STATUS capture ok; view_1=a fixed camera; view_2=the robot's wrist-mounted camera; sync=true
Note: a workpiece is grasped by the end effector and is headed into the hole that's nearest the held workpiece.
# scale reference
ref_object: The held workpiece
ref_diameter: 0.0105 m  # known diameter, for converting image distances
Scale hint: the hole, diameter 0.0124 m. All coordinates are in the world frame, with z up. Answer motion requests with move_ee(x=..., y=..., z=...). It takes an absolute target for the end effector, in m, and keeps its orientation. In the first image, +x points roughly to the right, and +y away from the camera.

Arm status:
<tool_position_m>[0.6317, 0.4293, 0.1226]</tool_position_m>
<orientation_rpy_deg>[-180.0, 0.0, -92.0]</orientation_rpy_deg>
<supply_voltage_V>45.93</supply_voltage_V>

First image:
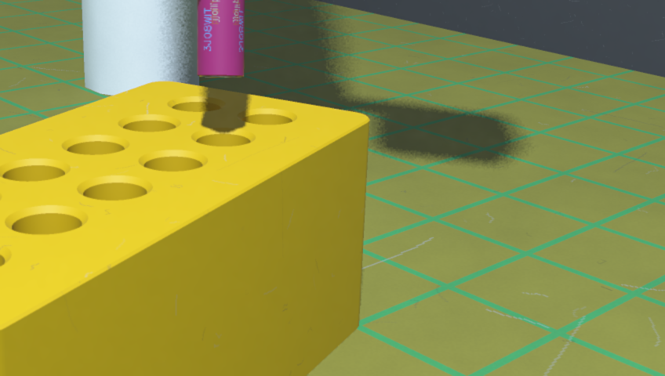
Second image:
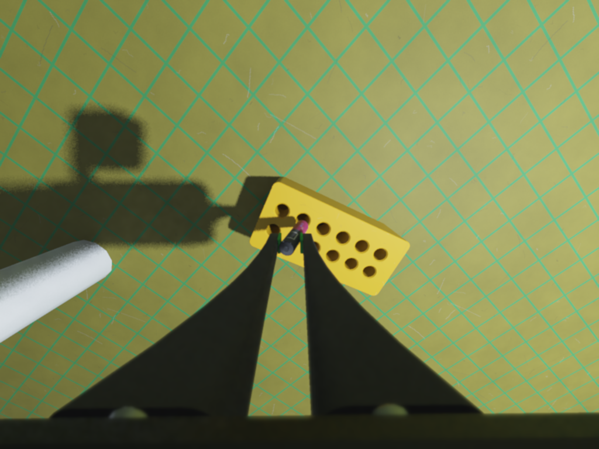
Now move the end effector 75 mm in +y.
move_ee(x=0.6317, y=0.5043, z=0.1226)
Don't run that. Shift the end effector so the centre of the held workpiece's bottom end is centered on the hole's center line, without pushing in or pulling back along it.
move_ee(x=0.6325, y=0.4286, z=0.1226)
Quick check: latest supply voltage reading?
45.93 V
